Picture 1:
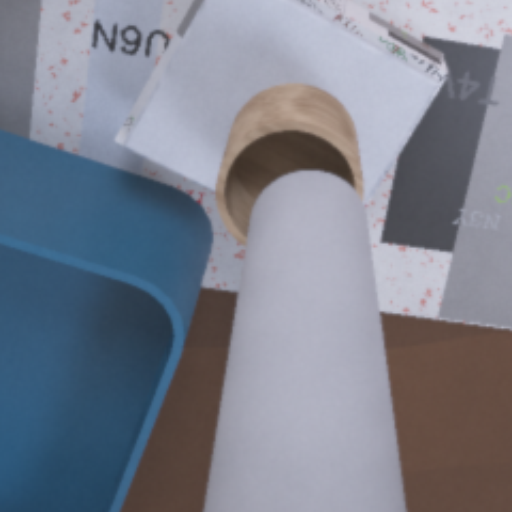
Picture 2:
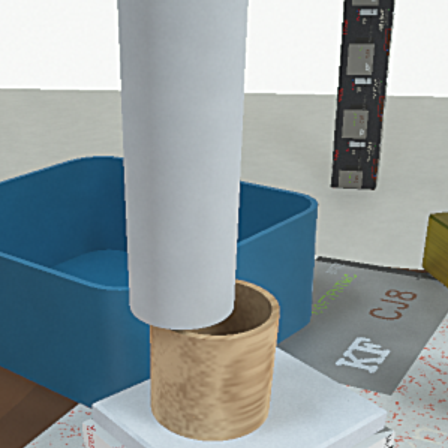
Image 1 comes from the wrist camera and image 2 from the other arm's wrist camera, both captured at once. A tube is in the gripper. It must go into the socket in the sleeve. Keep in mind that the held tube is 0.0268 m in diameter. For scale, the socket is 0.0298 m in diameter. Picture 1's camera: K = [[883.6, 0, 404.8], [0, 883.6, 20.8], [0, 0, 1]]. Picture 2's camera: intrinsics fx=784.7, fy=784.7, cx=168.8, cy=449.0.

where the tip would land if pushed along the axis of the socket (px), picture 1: (309, 222)
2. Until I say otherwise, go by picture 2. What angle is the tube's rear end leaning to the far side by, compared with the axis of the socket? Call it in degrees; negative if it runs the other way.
0
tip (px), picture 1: (309, 225)
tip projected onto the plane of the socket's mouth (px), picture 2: (181, 308)
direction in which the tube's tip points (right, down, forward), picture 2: [0.01, 0.78, 0.62]
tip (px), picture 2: (181, 303)
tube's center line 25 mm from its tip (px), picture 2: (182, 209)
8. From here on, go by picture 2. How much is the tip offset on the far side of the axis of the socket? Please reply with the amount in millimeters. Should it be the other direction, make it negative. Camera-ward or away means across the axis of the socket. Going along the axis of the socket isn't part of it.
-1.6
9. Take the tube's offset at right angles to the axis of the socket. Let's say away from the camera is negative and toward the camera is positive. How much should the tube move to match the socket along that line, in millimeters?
-1.6 mm
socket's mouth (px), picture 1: (290, 192)
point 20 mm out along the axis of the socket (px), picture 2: (218, 232)
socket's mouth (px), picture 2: (214, 306)
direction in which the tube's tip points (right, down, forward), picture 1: [-0.10, -0.22, 0.97]
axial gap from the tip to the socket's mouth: 1.3 mm
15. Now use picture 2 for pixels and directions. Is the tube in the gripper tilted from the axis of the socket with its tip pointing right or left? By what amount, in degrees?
1° right
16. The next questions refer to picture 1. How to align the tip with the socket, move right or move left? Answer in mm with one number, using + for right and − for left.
-4.5
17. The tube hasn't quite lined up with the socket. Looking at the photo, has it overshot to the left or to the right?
It has overshot to the right.
